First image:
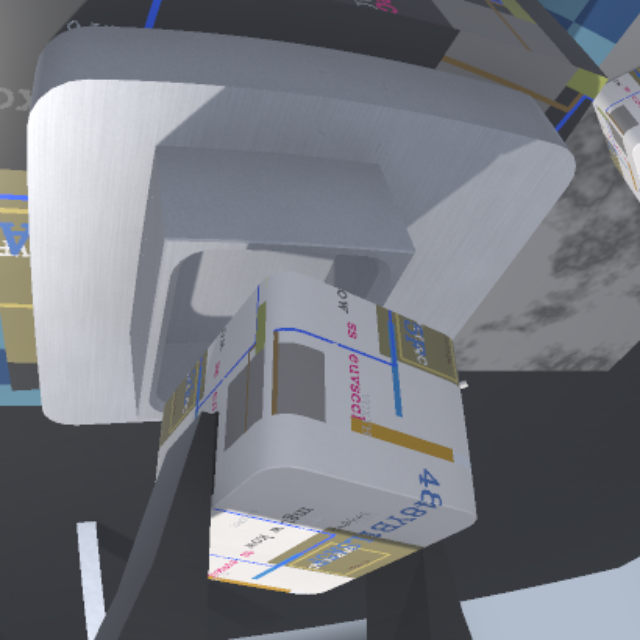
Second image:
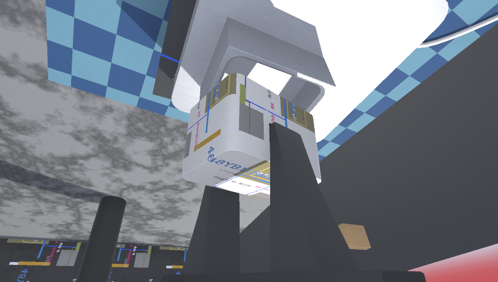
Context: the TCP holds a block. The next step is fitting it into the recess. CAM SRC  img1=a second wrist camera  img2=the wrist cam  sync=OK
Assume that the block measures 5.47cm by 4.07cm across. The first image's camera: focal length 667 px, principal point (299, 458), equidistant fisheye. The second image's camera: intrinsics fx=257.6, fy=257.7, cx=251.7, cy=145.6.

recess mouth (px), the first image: (259, 343)
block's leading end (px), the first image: (298, 379)
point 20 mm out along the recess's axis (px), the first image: (275, 420)
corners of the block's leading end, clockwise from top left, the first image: (276, 262), (464, 342), (313, 456), (157, 413)
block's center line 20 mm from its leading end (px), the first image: (298, 467)
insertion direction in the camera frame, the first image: [-0.20, -0.89, 0.41]
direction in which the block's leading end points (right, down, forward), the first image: [0.00, -0.89, 0.46]
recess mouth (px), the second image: (264, 102)
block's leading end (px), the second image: (252, 115)
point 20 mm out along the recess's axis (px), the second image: (268, 128)
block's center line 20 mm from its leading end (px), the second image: (252, 149)
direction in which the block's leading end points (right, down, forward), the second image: [0.00, -0.89, 0.46]
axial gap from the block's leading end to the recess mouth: 16.5 mm
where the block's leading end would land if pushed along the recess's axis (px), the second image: (250, 94)
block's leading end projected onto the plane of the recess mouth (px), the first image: (283, 315)
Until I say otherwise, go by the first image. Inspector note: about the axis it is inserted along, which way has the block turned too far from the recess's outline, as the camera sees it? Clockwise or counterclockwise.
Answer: clockwise
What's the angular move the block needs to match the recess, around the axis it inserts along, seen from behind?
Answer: 15 degrees counterclockwise
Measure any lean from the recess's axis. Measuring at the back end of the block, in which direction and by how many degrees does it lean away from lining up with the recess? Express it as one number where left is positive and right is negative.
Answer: +11°
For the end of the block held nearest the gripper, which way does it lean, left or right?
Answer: left
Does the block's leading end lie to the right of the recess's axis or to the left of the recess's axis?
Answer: right
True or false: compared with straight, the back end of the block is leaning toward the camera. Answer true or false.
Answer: true
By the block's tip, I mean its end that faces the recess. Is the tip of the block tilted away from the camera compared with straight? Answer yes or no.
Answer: yes
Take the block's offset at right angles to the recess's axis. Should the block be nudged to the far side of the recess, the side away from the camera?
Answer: Yes
